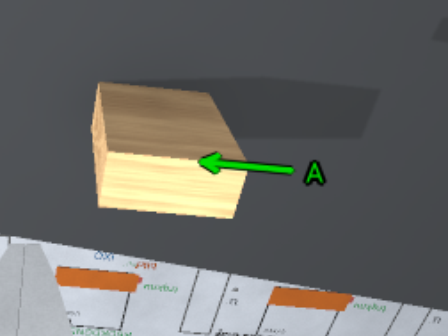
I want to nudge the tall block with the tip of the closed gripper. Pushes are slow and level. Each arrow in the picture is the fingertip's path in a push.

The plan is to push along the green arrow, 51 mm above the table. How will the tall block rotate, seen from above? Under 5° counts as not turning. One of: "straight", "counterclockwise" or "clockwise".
straight
